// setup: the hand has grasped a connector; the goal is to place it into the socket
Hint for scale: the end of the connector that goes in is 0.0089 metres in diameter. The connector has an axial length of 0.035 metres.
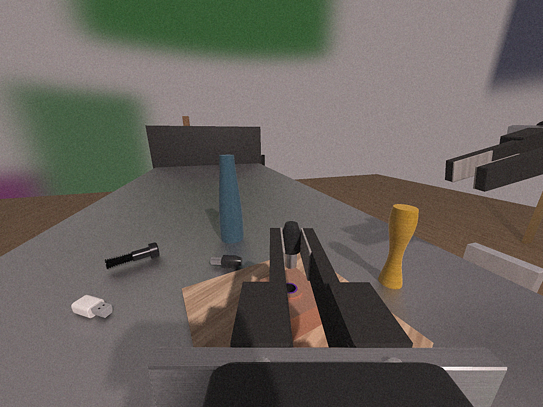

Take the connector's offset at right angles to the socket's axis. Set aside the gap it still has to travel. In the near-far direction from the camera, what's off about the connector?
It's too near the camera.

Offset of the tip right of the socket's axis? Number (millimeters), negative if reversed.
0.3

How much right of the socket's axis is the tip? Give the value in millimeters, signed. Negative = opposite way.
0.3

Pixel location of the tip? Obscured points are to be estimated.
(290, 266)

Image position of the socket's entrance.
(289, 287)

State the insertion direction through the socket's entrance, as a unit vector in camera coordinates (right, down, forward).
[0.00, 0.95, 0.31]

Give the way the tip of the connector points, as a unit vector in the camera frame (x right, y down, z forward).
[0.01, 0.96, 0.29]

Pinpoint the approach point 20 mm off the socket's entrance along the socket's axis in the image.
(290, 266)

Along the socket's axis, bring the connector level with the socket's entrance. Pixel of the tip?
(290, 289)
